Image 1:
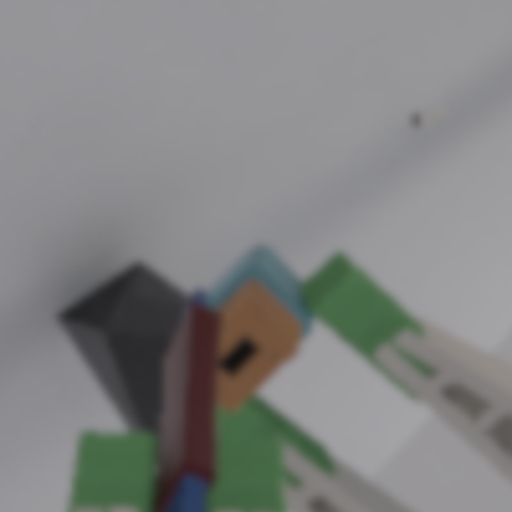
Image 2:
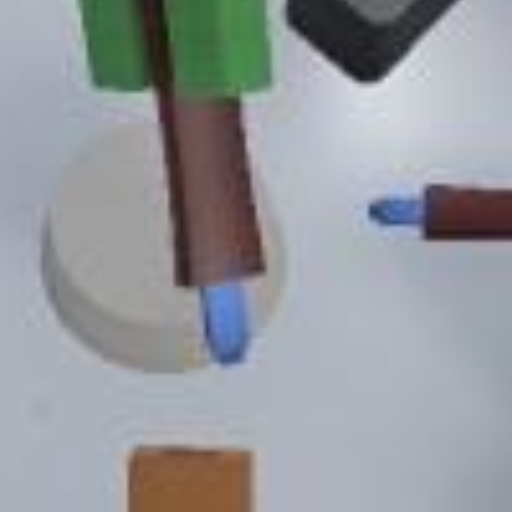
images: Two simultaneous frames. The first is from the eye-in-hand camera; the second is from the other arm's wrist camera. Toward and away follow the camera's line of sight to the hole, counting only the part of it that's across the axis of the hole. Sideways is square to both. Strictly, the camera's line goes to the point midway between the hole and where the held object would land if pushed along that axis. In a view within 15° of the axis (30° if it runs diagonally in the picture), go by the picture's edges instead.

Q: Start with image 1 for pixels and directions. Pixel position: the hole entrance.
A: (238, 356)
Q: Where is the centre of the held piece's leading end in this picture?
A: (195, 295)
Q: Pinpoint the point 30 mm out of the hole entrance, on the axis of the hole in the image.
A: (216, 424)
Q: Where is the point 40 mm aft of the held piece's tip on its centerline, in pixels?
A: (185, 475)
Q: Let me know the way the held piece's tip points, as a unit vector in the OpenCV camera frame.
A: [-0.03, -0.61, 0.79]
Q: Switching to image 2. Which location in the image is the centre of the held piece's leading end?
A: (231, 363)
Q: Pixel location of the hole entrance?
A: (192, 451)
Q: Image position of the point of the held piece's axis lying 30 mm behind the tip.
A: (201, 120)
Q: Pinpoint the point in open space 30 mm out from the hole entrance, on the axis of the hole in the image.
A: (197, 194)
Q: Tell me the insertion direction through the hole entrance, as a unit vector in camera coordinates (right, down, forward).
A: [-0.04, 0.98, 0.21]
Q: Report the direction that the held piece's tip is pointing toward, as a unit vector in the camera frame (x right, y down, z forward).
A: [0.09, 0.88, 0.47]
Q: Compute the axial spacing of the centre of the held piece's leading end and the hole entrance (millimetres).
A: 10.0 mm
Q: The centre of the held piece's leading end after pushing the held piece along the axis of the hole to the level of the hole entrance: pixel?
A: (229, 442)
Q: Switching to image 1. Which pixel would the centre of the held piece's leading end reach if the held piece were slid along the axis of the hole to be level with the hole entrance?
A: (203, 277)
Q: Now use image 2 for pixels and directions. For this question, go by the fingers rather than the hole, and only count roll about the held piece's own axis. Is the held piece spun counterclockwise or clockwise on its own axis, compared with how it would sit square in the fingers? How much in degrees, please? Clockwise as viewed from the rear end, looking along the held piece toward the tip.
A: Can't tell exactly from this view: probably between 39° clockwise and 4° clockwise. I'd look again from closer, or from another side.
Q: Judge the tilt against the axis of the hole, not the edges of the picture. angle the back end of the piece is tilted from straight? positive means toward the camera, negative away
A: +15°
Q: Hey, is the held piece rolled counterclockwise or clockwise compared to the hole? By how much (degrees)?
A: Can't tell exactly from this view: probably between 10° counterclockwise and 45° counterclockwise. A closer look or another angle would help.
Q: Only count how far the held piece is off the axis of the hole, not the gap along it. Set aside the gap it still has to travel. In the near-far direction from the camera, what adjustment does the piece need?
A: Move it nearer the camera.
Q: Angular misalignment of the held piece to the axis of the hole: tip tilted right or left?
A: right
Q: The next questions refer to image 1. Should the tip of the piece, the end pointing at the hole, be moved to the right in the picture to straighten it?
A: Yes
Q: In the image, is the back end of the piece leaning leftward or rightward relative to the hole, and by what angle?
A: Rightward, 10°
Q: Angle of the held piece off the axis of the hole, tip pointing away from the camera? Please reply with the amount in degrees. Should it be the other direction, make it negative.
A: -14
